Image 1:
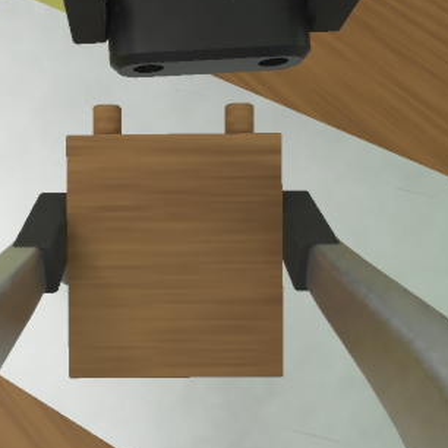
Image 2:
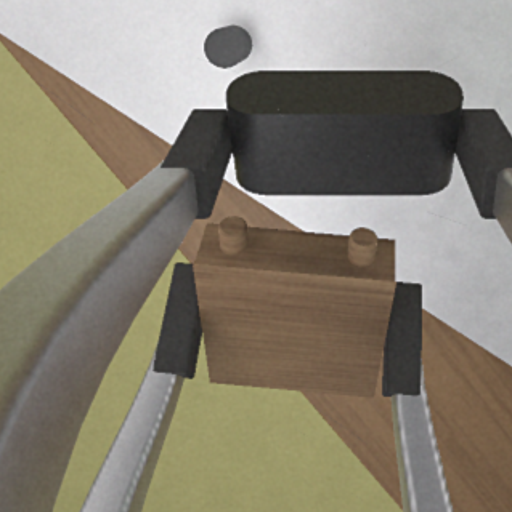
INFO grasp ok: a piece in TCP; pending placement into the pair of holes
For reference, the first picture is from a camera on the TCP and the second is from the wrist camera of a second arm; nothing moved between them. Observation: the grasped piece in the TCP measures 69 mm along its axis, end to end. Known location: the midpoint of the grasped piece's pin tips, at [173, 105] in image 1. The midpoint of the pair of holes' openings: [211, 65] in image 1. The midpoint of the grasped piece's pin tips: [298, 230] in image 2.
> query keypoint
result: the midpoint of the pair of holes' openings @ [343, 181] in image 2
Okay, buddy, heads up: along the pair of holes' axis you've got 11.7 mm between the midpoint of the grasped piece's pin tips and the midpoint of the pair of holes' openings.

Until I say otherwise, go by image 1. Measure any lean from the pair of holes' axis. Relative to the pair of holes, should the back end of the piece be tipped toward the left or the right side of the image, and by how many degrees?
Toward the right side, 3 degrees

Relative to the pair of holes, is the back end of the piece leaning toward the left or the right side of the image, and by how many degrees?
Toward the left side, 3 degrees

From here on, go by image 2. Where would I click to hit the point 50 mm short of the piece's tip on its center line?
[295, 337]

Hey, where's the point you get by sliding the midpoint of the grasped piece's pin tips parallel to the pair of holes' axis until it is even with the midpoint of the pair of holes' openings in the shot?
[296, 198]

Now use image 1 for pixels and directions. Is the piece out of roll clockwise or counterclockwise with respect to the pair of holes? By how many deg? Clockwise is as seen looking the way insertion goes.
counterclockwise, 4°

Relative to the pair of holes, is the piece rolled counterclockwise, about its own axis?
yes

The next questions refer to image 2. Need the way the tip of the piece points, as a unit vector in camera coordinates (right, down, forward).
[0.06, -0.78, -0.62]

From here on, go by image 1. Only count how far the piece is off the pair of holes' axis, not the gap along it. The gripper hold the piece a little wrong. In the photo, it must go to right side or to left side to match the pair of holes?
Right side

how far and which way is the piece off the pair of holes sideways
10.9 mm left

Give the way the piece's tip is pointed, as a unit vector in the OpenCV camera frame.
[-0.01, -1.00, -0.01]

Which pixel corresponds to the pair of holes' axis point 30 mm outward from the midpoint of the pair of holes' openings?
[218, 174]

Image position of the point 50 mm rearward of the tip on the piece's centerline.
[174, 296]

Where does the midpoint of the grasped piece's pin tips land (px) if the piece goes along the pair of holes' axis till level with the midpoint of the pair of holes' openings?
[169, 61]

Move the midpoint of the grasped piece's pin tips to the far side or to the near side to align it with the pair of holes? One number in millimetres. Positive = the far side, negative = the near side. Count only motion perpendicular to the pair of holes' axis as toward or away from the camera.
7.9

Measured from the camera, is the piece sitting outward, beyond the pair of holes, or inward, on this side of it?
Inward

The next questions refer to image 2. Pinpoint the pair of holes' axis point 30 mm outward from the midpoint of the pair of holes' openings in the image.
[342, 258]

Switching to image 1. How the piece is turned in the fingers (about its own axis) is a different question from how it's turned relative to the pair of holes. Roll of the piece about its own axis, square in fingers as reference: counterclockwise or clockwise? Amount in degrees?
0°

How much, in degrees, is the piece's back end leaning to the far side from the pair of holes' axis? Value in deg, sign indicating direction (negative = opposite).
2

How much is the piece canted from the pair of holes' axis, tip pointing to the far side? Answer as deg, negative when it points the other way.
-2

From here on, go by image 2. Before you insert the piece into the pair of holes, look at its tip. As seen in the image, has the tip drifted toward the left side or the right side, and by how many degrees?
The right side, 3 degrees

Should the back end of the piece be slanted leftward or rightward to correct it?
It should be slanted rightward.
